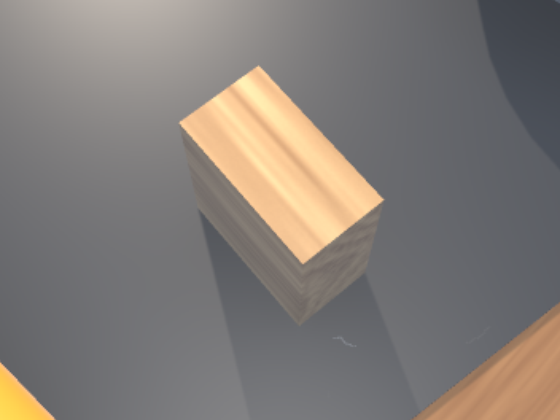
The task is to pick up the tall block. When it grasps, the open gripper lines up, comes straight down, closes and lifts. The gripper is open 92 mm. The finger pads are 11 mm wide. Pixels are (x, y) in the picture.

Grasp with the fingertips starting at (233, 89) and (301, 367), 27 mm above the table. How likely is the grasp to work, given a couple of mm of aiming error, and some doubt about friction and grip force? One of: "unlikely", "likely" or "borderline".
borderline
